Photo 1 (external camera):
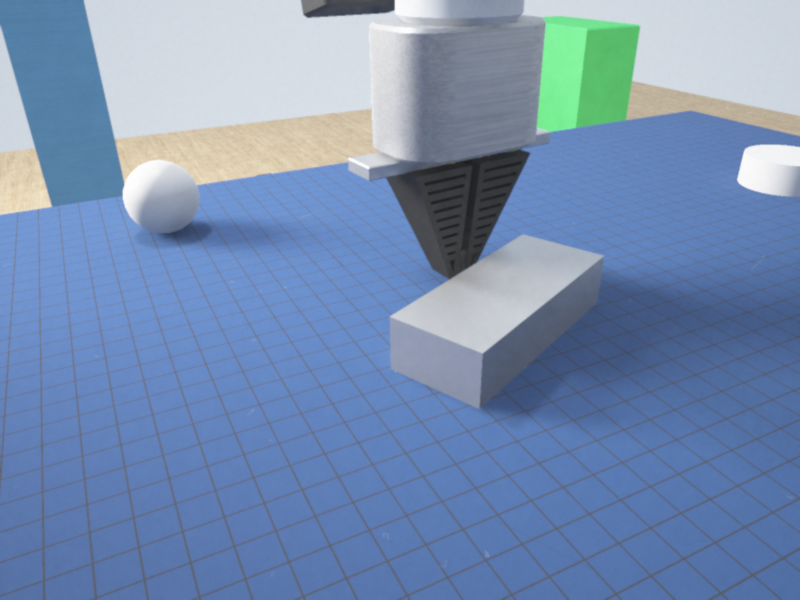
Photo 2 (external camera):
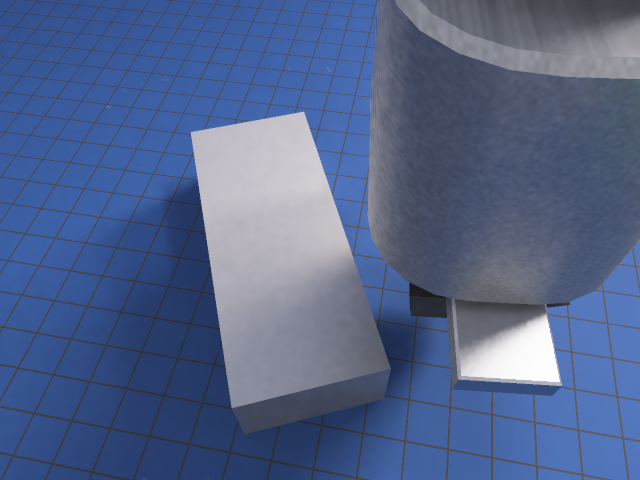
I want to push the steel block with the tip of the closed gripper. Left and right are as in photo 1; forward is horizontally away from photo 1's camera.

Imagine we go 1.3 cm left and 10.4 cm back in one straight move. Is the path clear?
No.
